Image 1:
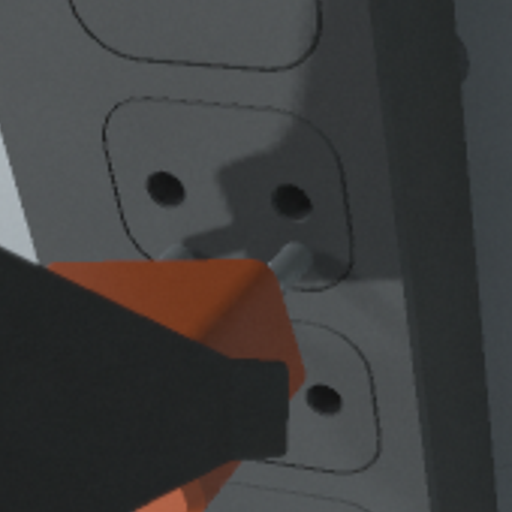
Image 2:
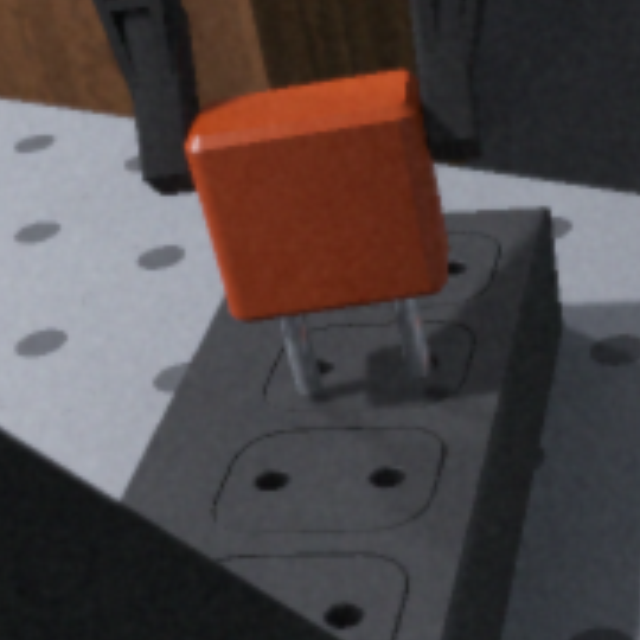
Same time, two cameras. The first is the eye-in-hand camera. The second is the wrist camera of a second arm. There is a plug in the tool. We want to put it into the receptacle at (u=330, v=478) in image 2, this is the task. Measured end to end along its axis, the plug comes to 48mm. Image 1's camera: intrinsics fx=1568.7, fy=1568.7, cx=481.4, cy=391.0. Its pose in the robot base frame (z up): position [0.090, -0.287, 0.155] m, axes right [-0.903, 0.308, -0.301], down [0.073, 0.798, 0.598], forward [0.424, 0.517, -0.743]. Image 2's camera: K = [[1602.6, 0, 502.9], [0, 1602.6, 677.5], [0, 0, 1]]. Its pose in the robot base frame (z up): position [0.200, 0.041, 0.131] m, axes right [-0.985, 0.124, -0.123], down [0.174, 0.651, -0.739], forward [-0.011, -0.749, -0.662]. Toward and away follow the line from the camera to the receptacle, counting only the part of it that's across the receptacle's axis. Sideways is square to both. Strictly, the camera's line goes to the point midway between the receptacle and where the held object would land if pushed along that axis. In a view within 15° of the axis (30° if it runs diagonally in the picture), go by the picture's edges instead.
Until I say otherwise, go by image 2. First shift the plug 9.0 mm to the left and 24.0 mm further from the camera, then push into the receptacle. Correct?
Not yet. That move goes the wrong way. Tilt the plug's rear end 4 degrees nearer to the camera, pivoting on its leading end. Turn it 9 degrees clockwise, as seen from its rear end. Shift the plug 9.0 mm to the left and 24.0 mm nearer to the camera. Then push it straight in.
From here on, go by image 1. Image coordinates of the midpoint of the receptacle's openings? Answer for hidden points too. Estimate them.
(266,392)
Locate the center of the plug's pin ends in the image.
(240,255)
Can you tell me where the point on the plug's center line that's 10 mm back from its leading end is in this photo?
(206,290)
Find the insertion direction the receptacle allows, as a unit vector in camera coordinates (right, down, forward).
[0.30, -0.60, 0.74]
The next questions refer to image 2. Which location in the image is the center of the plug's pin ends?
(365,382)
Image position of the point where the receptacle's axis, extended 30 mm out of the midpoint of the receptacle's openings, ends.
(290,310)
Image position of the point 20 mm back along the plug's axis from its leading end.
(340,273)
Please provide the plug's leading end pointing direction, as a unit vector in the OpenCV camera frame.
[0.15, 0.77, 0.61]
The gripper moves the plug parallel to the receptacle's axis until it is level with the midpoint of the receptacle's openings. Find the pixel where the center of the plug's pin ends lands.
(367,390)
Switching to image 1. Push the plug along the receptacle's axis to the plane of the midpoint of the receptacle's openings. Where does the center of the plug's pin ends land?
(244,248)
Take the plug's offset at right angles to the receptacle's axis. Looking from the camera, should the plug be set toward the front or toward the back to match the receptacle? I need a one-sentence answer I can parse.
It should be set toward the back.
